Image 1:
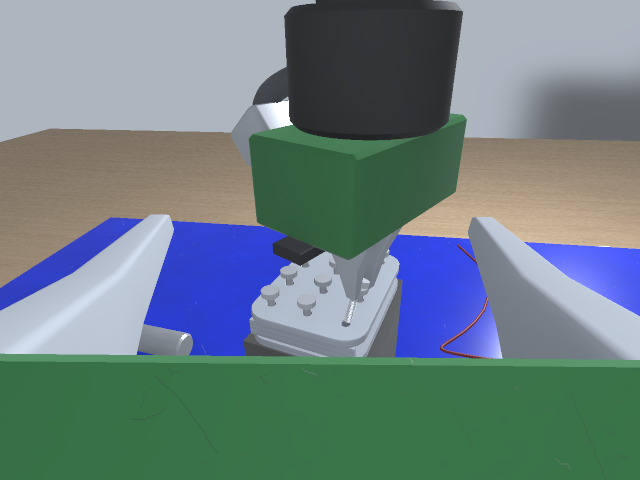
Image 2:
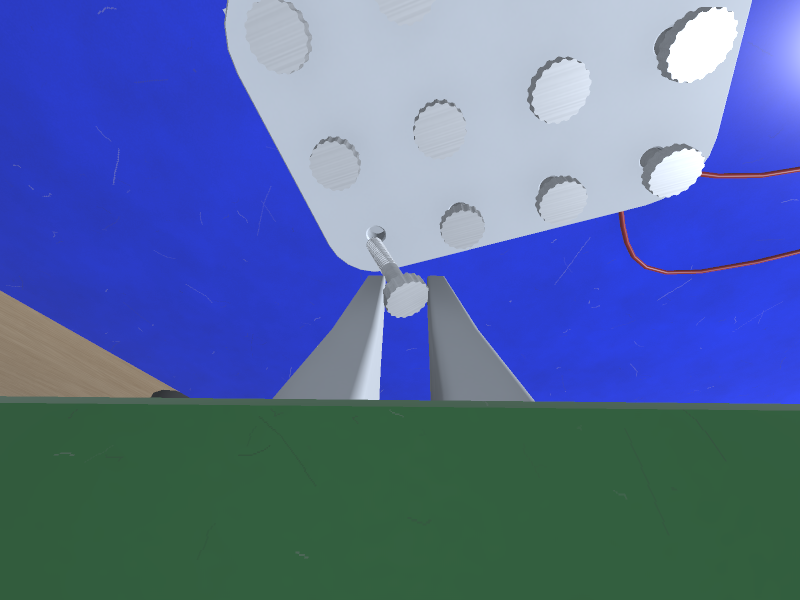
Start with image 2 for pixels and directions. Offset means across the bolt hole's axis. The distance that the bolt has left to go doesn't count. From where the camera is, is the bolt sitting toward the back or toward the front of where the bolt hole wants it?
back
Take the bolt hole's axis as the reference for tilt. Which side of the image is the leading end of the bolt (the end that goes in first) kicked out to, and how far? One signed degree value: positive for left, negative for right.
22.9°
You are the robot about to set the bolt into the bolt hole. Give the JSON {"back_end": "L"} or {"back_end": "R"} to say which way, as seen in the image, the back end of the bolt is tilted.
{"back_end": "R"}
